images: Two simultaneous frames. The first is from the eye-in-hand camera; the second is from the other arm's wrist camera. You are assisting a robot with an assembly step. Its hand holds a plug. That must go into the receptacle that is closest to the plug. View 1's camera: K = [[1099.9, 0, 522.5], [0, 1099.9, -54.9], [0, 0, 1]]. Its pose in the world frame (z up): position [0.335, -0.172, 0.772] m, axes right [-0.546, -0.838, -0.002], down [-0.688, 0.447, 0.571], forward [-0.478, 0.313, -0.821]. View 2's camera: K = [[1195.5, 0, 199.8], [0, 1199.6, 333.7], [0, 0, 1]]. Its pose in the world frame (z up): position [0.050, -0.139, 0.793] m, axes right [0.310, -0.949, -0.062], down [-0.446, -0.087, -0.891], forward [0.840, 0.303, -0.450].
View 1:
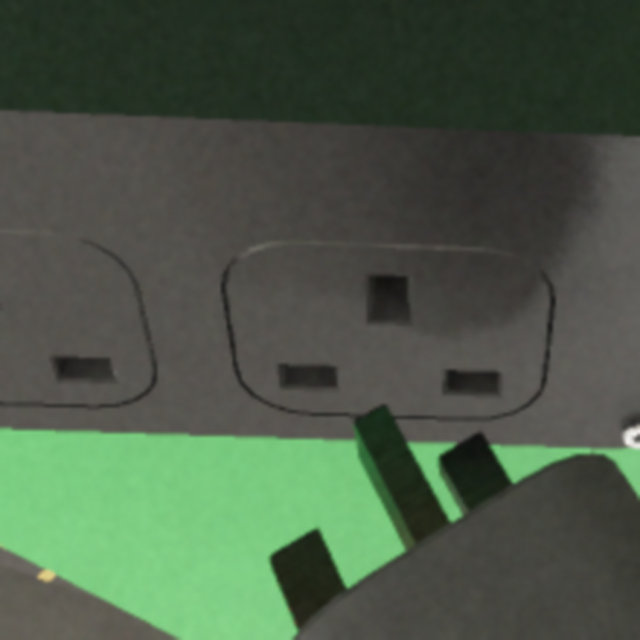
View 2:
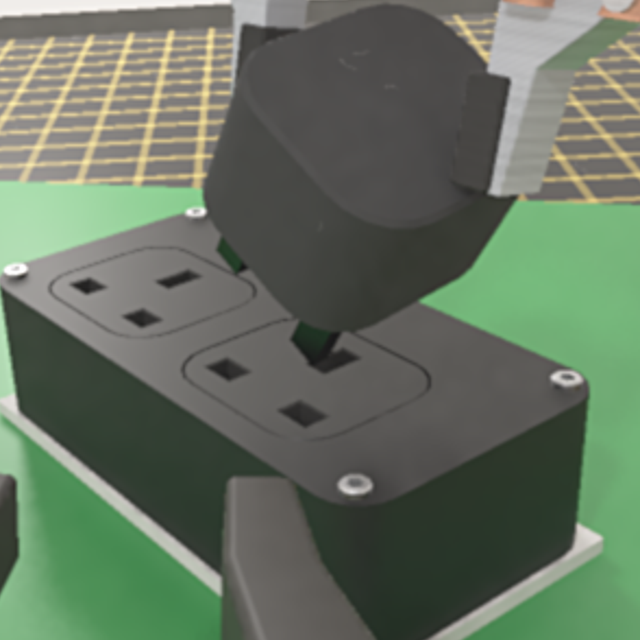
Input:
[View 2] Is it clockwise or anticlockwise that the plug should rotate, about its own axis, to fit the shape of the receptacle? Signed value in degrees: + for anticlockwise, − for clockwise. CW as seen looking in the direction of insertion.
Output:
-3
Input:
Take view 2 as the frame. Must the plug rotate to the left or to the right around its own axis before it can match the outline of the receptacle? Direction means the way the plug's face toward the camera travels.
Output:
left
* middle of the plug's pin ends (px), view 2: (309, 284)
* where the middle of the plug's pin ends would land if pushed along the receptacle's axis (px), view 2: (311, 370)
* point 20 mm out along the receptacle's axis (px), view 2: (301, 276)
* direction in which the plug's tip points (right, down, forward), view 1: [-0.53, -0.55, 0.64]
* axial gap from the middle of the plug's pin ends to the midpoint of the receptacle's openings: 17.7 mm
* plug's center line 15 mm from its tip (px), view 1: (436, 579)
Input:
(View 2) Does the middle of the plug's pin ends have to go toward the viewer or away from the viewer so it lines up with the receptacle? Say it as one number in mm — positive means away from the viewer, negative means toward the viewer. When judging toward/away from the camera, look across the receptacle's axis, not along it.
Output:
-1.3
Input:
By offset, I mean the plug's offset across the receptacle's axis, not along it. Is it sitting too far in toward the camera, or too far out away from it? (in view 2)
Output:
Too far out away from it
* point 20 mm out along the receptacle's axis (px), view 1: (372, 487)
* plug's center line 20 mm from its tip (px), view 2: (344, 214)
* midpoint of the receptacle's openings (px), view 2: (303, 373)
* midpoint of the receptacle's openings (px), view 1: (390, 337)
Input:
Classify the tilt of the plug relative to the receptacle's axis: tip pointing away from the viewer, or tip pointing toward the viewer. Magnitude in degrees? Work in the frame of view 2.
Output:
28 degrees away
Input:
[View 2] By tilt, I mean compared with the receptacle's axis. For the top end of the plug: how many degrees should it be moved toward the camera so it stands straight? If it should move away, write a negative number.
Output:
-28°
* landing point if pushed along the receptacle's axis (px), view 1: (389, 327)
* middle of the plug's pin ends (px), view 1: (374, 459)
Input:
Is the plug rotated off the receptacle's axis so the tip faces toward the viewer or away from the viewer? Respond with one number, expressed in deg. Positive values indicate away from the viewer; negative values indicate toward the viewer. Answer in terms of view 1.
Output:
-1
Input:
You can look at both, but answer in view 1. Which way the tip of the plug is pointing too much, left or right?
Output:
It points too much to the left.
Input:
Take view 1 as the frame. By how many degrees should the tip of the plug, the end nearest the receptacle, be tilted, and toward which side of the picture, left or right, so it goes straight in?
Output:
33° to the right
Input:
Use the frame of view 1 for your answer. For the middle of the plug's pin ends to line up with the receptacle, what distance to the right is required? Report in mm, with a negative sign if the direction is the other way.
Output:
+0.2
